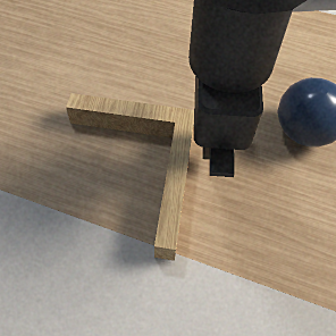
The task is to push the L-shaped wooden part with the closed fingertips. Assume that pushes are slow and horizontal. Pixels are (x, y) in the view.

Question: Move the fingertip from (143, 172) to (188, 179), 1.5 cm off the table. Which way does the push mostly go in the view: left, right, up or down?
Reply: right

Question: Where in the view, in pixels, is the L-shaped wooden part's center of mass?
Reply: (151, 149)

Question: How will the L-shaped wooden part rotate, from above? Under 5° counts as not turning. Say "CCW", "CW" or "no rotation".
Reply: CCW
